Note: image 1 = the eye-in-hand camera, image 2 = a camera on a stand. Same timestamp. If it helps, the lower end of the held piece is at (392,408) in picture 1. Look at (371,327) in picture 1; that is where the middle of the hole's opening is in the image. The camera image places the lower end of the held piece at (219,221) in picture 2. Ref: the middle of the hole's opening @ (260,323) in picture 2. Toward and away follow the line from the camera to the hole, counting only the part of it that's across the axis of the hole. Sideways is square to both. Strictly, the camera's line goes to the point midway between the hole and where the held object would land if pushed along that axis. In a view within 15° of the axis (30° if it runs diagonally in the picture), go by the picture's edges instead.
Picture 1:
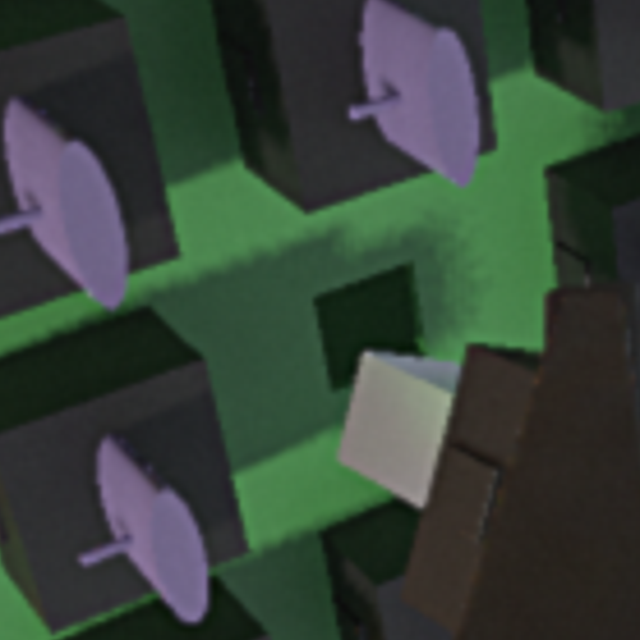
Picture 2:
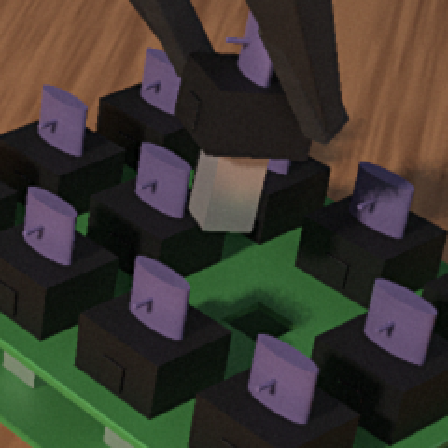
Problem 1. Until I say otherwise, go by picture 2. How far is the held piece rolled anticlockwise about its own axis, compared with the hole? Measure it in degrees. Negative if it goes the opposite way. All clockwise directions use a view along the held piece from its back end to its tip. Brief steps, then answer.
Across its tip, its midline runs from (196,220) to (241,222)
Matched to the hole, that would run from (202,225) to (235,217)
So it's rolled about 29° clockwise
Answer: -29
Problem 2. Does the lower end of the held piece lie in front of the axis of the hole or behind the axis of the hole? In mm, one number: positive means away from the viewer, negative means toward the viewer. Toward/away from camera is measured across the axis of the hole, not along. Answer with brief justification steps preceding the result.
Picture 2: tip at (219,221), hole at (260,323)
Picture 1: tip at (392,408), hole at (371,327)
Let g be the gap along the axis, d the offset away from picture 2's camera, and s the offset to the right in picture 2
s ≈ -12.7 mm
In picture 2 it looks 20.6 mm out along the axis: 0.83 g + 0.56 d + 0.01 s = 20.6
In picture 1 it looks 5.0 mm across the axis (down is positive): -1.0 d - 0.06 s = 5.0
Solving: g = 27.8 mm, d = -4.2 mm
Answer: -4.2
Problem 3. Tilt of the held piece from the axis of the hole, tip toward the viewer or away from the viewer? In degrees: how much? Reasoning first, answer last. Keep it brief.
Tip at (219,221)
30 mm back along its center line: (248,94)
If it were straight, that would be at (239,100)
The difference has a component of 9.8 px away from the viewer
At about 2.21 px/mm, that's 9.8 / 2.21 = 4.4 mm
Its back end leans asin(4.4 / 30) = 8° that way, so its tip points toward the viewer
Answer: toward, 8°
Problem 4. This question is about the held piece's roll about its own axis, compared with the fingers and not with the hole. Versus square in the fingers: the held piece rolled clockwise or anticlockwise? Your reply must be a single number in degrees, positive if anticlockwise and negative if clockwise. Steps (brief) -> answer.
Across its tip, its midline runs from (196,220) to (241,222)
Square in the fingers, that would run from (202,225) to (235,217)
So it's rolled about 29° clockwise
Answer: -29
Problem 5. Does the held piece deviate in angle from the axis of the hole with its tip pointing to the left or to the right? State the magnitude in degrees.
left, 3°
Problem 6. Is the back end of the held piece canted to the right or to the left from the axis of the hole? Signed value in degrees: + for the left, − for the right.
-3
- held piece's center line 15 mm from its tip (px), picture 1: (488,458)
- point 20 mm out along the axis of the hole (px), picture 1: (460,398)
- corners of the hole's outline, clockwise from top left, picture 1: (312,296), (412,260), (427,356), (331,393)
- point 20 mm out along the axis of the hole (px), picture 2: (273,250)
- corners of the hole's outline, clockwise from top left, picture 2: (220,319), (259,301), (299,327), (261,345)
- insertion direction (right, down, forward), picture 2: [0.01, 0.80, 0.60]
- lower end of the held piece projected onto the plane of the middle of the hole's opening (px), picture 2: (202,324)
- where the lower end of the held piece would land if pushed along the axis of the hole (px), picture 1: (269,303)
